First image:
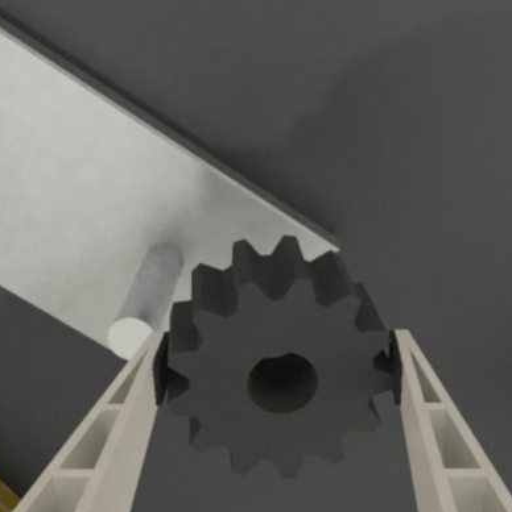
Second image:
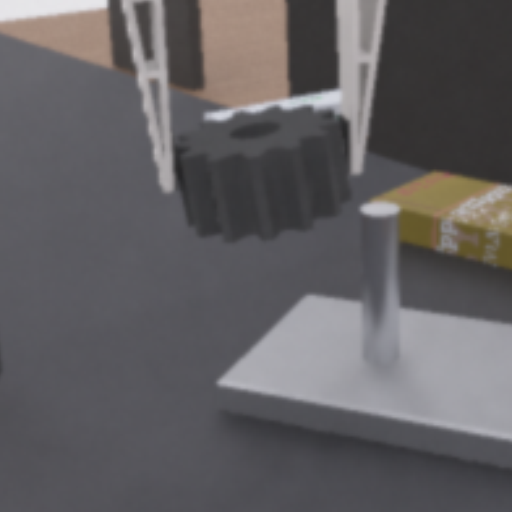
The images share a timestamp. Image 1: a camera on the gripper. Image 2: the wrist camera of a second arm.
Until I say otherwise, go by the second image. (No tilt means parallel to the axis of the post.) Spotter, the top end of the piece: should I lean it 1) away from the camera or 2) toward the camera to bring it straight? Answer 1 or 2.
1
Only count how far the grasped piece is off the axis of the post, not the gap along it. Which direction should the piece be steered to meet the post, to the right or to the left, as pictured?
It should be steered to the right.
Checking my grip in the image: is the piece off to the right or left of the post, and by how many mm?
Left, 29.0 mm
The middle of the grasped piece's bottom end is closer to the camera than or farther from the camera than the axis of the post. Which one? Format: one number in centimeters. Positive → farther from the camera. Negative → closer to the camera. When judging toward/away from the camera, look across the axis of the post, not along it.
-1.16
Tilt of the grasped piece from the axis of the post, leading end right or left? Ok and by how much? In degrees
Right, 7.5°
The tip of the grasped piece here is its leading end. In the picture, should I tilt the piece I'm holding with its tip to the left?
Yes
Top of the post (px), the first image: (131, 339)
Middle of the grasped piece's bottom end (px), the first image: (271, 330)
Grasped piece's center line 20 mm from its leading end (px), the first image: (282, 380)
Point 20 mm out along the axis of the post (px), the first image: (110, 389)
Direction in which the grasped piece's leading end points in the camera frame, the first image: [-0.11, -0.36, 0.93]
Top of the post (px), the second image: (380, 208)
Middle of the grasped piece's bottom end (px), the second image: (269, 208)
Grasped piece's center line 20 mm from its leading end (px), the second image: (256, 135)
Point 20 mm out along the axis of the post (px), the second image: (379, 136)
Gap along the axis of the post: 0.49 cm
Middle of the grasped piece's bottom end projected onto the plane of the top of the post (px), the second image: (270, 226)
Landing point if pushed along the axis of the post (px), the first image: (272, 319)
